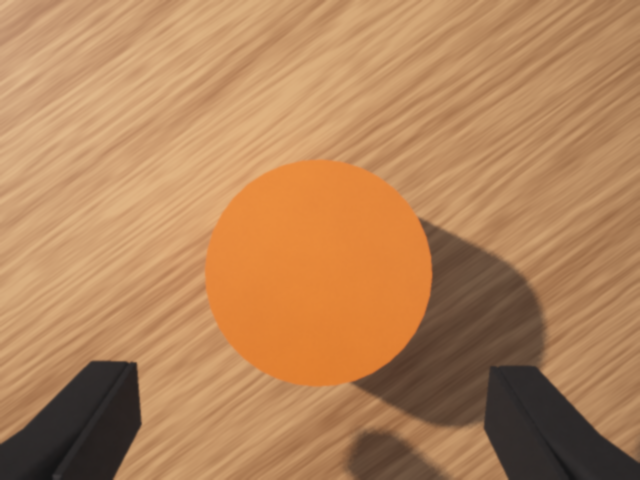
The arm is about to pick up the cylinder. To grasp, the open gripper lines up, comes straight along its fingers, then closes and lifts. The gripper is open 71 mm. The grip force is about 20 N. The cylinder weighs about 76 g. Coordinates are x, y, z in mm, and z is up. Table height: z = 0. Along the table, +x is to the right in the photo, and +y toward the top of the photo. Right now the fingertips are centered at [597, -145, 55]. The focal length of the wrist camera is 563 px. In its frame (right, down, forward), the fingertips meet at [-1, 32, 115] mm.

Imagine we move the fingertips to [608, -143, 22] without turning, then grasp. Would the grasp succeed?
No.
